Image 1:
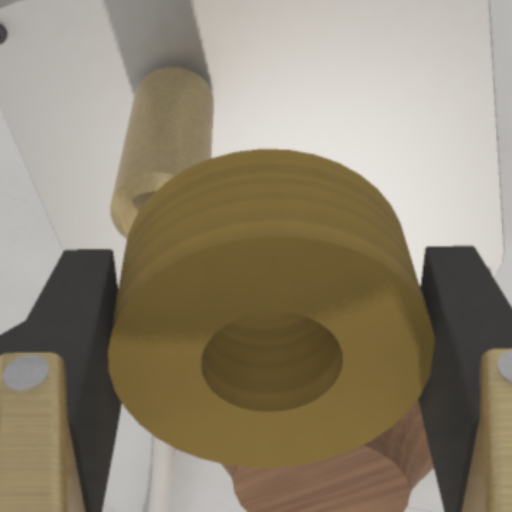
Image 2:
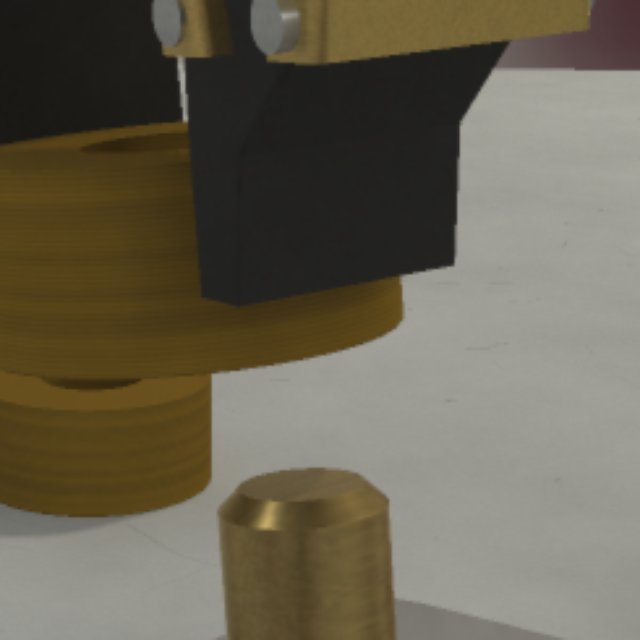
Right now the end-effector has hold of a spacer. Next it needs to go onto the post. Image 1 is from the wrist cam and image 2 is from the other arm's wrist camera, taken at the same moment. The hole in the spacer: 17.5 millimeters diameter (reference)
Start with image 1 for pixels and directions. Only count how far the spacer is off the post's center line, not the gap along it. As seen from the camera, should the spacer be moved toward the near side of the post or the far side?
far

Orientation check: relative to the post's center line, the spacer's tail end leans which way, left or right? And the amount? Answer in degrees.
right, 0.8°

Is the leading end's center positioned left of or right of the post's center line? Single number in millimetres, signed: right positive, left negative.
16.2

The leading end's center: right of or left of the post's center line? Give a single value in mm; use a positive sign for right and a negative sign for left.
16.2

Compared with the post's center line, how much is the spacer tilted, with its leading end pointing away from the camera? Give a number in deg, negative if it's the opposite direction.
0.9
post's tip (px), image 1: [158, 221]
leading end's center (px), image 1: [265, 265]
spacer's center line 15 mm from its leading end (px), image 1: [270, 344]
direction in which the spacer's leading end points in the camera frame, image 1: [-0.03, -0.51, 0.86]
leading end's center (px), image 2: [193, 334]
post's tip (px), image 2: [301, 484]
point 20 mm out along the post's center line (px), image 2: [287, 263]
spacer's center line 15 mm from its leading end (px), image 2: [177, 174]
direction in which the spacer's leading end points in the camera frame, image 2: [0.08, 0.96, 0.25]
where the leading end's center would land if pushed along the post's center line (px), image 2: [202, 455]
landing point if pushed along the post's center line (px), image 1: [263, 213]
